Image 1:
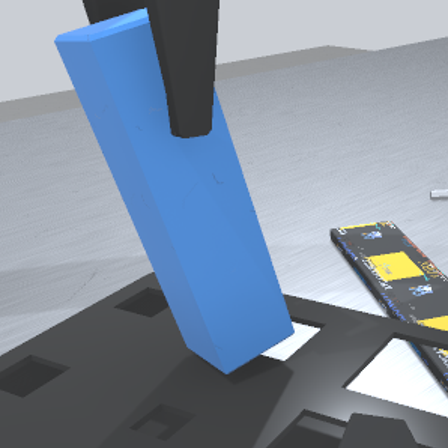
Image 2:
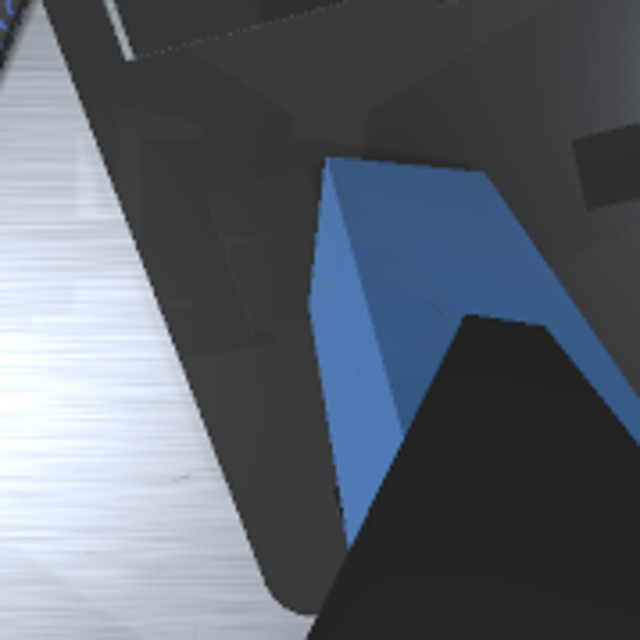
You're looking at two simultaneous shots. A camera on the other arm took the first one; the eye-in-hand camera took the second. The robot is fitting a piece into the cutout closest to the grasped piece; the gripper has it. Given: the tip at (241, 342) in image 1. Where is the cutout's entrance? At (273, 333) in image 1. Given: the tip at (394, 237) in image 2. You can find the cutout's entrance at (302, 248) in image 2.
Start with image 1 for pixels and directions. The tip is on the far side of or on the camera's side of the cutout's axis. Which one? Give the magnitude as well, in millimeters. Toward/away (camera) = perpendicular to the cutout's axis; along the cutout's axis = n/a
Camera's side, 13.0 mm
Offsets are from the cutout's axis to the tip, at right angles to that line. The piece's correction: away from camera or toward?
Away from the camera.
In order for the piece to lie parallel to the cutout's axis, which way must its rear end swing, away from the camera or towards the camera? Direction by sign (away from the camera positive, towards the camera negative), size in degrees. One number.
0.6
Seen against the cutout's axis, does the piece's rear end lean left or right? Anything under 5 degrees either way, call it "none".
Left
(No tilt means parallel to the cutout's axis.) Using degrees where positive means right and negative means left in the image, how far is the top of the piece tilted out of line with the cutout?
-11.5°
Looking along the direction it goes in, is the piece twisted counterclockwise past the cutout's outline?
No.
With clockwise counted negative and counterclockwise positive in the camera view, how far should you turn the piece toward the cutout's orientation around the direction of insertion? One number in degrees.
+23.0°
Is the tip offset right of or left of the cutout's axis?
Left
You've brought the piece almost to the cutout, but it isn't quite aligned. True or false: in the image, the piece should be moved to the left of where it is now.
False
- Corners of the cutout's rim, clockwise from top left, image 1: (218, 342), (263, 309), (326, 324), (284, 360)
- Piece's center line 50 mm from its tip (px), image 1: (190, 208)
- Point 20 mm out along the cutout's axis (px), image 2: (289, 282)
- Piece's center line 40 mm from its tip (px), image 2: (434, 340)
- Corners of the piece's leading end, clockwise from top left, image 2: (331, 161), (475, 176), (452, 306), (315, 297)
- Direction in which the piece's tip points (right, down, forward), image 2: [-0.21, -0.45, 0.87]
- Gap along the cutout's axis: 5.1 mm
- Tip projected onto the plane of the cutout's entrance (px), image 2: (395, 229)
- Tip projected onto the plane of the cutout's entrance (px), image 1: (243, 355)
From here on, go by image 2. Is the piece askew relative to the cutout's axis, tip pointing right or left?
Left
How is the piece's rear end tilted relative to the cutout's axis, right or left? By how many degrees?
Right, 10.8 degrees
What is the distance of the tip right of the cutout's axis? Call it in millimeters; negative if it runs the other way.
15.5
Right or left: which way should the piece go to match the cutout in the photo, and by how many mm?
Left, 15.5 mm
